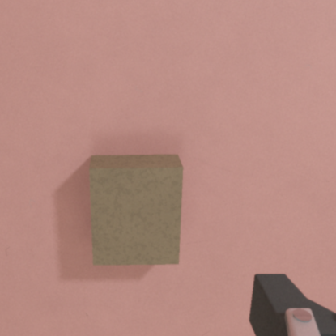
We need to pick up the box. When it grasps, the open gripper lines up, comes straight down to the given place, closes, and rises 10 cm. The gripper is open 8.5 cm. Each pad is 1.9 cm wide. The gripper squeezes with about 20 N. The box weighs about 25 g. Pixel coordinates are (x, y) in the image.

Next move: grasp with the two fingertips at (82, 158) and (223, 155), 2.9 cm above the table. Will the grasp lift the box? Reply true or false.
false
